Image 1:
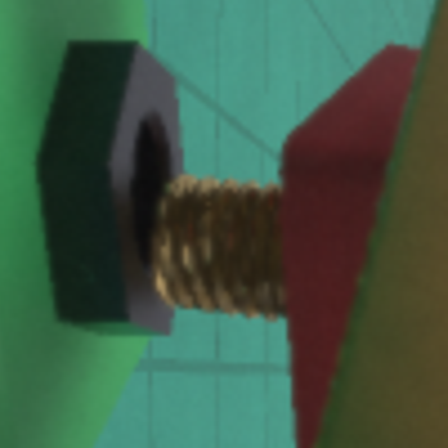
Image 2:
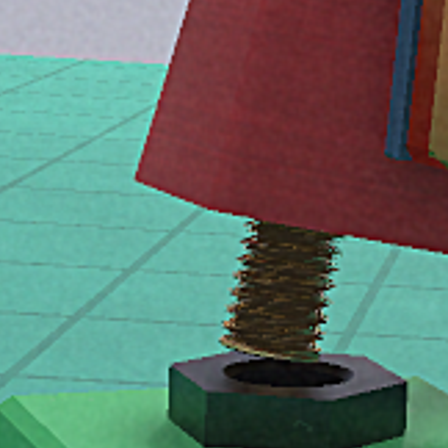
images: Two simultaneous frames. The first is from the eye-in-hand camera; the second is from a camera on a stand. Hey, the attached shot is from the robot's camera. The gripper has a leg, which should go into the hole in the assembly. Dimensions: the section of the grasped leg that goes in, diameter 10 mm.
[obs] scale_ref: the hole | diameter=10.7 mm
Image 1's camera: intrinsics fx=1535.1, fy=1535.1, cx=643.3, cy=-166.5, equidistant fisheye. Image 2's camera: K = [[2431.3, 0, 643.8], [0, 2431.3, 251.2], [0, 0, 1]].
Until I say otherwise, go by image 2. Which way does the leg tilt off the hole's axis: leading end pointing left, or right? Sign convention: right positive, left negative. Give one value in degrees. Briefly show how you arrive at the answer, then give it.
Leading end at (268, 353)
30 mm back along its center line: (334, 42)
If it were straight, that would be at (281, 36)
The difference has a component of 53.2 px right
At about 10.82 px/mm, that's 53.2 / 10.82 = 4.9 mm
Its rear end leans asin(4.9 / 30) = 9° that way, so its leading end points left
So: -9

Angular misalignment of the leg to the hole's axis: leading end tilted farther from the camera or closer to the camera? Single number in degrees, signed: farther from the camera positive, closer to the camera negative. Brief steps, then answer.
If it were straight, the leg would be seen about 78° from end-on
It's seen about 84° from end-on
Its rear end leans 84 - 78 = 6° farther from the camera, so its leading end points closer to the camera
So: -6

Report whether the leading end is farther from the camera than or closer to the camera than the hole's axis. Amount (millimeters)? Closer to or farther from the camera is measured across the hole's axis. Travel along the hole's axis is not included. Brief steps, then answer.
Image 2: leading end at (268, 353), hole at (288, 372)
Image 1: leading end at (175, 240), hole at (153, 193)
Let g be the gap along the axis, d the offset away from image 2's camera, and s the offset to the right in image 2
s ≈ -1.9 mm
In image 2 it looks 1.7 mm out along the axis: 0.98 g + 0.22 d = 1.7
In image 1 it looks 3.4 mm across the axis (down is positive): 1.0 d + 0.01 s = 3.4
Solving: g = 1.0 mm, d = 3.4 mm
So: 3.4 mm farther
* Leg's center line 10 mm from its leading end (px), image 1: (305, 255)
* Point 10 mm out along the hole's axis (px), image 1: (291, 193)
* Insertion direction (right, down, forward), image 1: [-1.00, 0.03, -0.07]
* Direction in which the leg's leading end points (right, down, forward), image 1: [-0.99, -0.04, 0.11]
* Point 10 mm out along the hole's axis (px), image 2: (293, 267)
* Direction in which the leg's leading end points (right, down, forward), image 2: [-0.21, 0.98, 0.04]
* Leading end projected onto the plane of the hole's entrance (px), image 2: (268, 364)
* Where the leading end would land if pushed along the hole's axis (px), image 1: (161, 240)
